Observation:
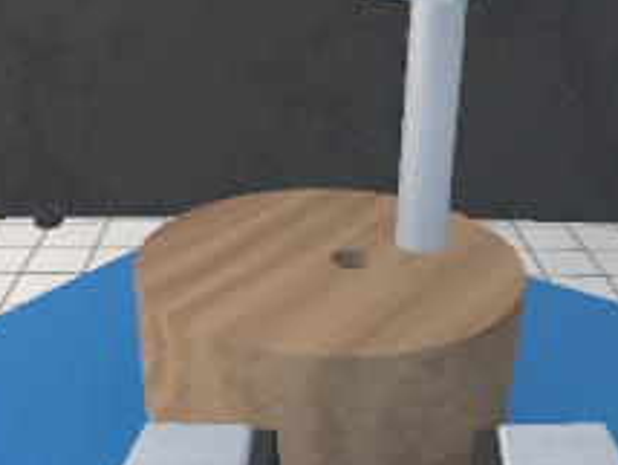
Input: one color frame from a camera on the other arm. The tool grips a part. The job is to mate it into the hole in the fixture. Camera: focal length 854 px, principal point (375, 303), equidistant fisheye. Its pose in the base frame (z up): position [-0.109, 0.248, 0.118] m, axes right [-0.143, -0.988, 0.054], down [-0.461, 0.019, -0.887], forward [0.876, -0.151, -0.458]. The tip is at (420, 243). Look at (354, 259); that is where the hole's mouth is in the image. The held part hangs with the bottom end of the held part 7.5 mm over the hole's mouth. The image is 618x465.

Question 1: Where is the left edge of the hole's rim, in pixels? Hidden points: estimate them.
(330, 257)

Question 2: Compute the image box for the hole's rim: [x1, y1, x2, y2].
[330, 249, 378, 269]

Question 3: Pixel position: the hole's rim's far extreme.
(356, 249)

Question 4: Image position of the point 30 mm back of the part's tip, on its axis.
(435, 50)

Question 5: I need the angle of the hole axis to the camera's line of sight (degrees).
66°

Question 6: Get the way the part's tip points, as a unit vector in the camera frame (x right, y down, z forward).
[-0.05, 0.89, 0.46]

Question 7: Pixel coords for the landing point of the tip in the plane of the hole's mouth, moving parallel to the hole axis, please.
(416, 286)

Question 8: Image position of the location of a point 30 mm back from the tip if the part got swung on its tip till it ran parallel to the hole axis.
(435, 50)

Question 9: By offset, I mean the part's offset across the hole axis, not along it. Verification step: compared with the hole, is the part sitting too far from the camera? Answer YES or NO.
NO

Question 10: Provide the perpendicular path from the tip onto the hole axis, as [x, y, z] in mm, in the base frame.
[10.7, 8.5, 0.0]

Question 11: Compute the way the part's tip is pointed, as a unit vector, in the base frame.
[0.00, 0.00, -1.00]

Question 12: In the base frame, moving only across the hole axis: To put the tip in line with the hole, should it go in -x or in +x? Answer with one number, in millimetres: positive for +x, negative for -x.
11

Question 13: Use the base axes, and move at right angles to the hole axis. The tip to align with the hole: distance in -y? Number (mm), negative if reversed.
-9
